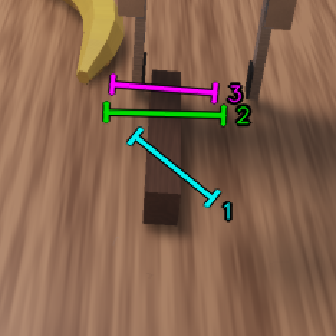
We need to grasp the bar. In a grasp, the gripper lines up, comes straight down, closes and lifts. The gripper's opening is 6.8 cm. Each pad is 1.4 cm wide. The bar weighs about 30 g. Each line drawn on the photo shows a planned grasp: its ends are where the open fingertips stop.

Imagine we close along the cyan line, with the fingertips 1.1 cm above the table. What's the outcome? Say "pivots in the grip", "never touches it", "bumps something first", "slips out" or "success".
success
